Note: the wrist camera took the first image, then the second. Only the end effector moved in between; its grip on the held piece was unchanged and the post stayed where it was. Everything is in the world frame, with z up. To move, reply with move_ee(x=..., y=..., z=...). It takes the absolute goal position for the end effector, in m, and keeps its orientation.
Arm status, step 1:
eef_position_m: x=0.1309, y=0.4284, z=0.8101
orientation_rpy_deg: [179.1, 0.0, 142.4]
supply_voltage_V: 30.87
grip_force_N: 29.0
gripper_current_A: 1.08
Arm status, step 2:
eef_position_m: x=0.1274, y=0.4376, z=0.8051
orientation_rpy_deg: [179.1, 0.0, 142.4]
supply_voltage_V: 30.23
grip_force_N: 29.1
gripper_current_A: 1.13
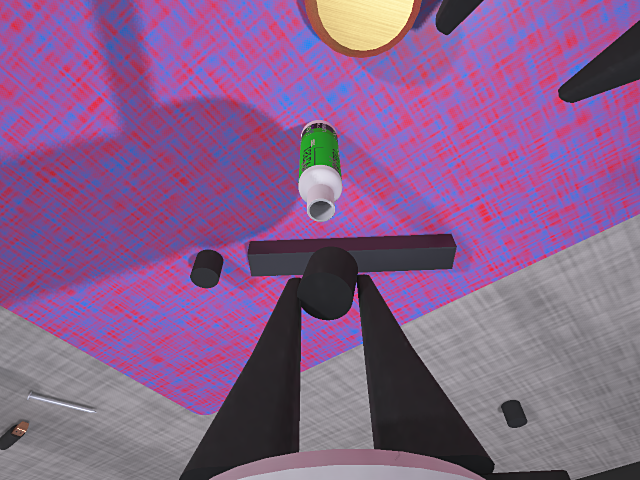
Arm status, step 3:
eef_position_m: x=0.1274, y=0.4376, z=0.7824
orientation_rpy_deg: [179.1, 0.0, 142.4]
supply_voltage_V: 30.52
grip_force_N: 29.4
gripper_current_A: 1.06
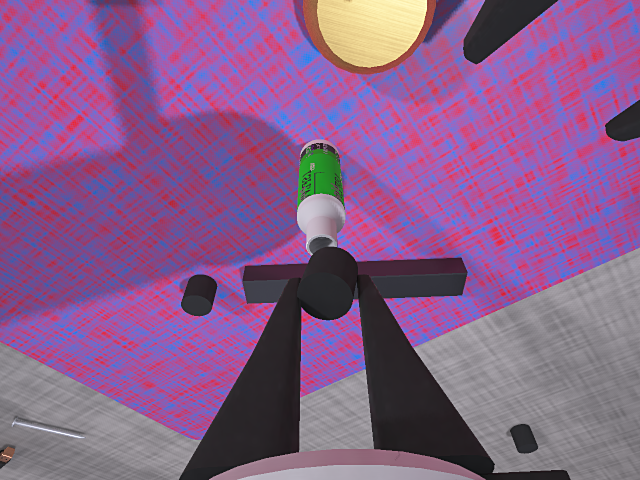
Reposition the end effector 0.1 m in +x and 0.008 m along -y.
move_ee(x=0.2274, y=0.4296, z=0.7824)
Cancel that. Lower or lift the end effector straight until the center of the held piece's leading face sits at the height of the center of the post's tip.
move_ee(x=0.1274, y=0.4376, z=0.7723)
